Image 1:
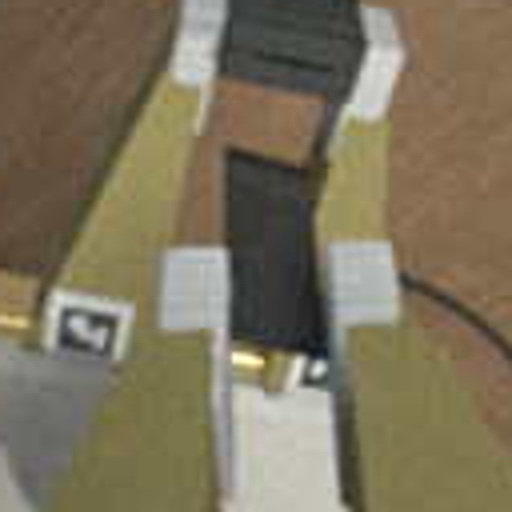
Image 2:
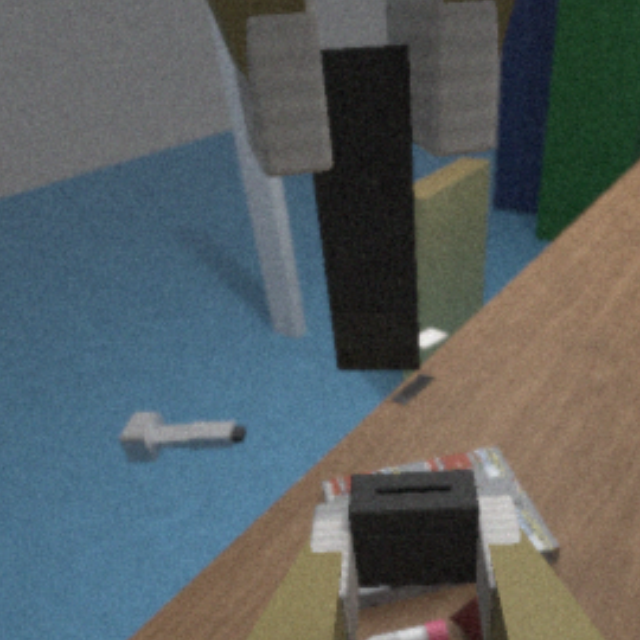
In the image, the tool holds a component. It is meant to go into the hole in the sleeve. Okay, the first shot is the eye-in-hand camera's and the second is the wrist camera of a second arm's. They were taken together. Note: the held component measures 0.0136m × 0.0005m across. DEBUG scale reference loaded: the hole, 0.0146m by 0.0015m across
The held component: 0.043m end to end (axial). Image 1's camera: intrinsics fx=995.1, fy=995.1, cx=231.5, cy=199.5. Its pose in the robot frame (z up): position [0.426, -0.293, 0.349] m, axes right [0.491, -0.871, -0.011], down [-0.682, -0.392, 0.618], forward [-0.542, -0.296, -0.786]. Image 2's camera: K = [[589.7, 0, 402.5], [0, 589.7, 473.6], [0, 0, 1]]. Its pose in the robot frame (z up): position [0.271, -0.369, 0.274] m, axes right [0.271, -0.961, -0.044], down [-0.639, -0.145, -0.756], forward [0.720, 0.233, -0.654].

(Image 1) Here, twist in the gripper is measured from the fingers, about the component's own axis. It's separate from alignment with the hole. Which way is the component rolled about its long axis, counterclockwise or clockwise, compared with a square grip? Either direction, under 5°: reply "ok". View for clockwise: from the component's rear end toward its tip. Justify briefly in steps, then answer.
Across its tip, its midline runs from (226, 145) to (308, 168)
Square in the fingers, that would run from (224, 159) to (311, 155)
So it's rolled about 22° clockwise
So: Clockwise

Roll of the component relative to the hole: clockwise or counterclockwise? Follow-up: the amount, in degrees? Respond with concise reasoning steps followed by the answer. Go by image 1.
Across its tip, its midline runs from (226, 145) to (308, 168)
Matched to the hole, that would run from (224, 148) to (309, 165)
So it's rolled about 6° clockwise
So: Clockwise, 6°

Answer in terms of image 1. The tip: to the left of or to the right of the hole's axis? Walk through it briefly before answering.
Tip at (267, 157), hole at (292, 64)
Gap along the axis ≈ 27.7 mm
Pushed straight in, it lands at (264, 66)
Its miss has a component of 28.0 px left
Scale that way ≈ 5.7 px/mm
Offset = 28.0 / 5.7 = 4.9 mm
So: Left

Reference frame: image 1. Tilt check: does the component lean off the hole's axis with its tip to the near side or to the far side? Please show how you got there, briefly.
Tip at (267, 157)
30 mm back along its center line: (273, 281)
If it were straight, that would be at (272, 289)
The difference has a component of 7.4 px to the near side
At about 5.74 px/mm, that's 7.4 / 5.74 = 1.3 mm
Its rear end leans asin(1.3 / 30) = 2° that way, so its tip points to the far side
So: Far side
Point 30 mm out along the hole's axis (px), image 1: (300, 162)
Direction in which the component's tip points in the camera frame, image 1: [0.00, -0.57, 0.82]
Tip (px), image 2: (378, 370)
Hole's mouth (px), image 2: (412, 489)
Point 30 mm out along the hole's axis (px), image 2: (406, 351)
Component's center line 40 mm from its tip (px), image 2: (354, 76)
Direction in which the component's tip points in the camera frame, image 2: [0.05, 0.79, 0.61]
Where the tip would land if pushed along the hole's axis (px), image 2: (389, 496)

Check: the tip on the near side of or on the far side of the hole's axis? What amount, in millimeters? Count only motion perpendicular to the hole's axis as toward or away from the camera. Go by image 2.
Near side, 1.5 mm

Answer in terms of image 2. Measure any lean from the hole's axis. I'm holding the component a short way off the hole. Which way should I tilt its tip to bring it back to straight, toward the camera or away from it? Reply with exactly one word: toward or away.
away

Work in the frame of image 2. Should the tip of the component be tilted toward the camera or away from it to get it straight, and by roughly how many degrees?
Away from the camera, 3°

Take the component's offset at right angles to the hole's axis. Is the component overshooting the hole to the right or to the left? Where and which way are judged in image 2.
left

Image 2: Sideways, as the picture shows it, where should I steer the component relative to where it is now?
Further right
